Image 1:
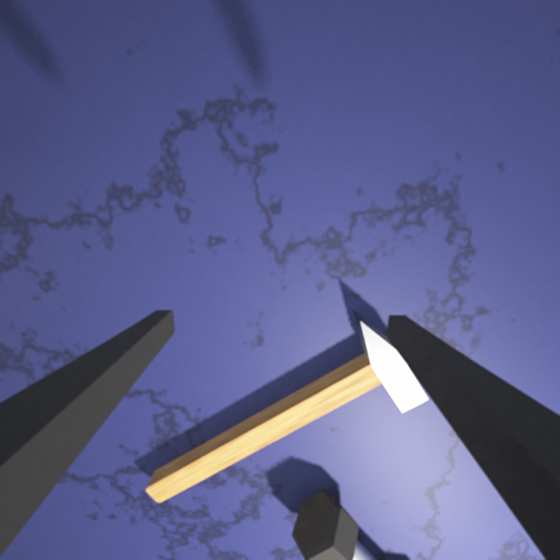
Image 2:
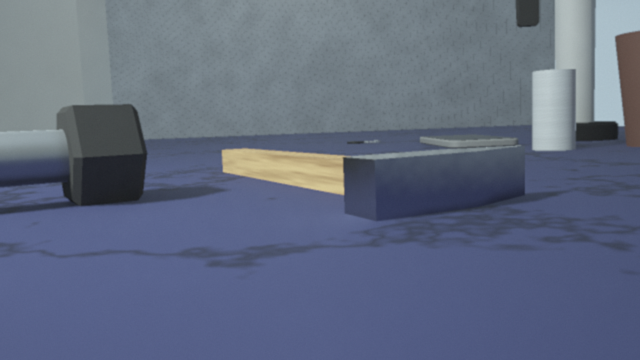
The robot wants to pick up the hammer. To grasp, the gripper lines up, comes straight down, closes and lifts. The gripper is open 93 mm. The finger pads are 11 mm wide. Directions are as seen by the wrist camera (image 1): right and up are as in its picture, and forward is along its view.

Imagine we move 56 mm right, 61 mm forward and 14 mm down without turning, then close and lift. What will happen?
The fingers miss it, and close on air.

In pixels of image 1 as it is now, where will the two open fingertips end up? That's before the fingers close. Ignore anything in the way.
(295, 328) and (437, 331)

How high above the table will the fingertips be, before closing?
27 mm

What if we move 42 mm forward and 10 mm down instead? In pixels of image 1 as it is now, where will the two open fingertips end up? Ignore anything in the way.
(200, 327) and (360, 330)

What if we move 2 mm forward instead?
(175, 320) and (385, 324)

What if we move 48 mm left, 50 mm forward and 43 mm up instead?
(126, 238) and (278, 241)

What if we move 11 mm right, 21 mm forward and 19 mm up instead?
(210, 277) and (393, 281)

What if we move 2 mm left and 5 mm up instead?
(170, 309) and (383, 314)

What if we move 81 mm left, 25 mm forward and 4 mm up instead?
(36, 306) and (214, 310)

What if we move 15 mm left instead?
(140, 320) and (353, 325)

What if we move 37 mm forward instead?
(198, 311) and (362, 314)
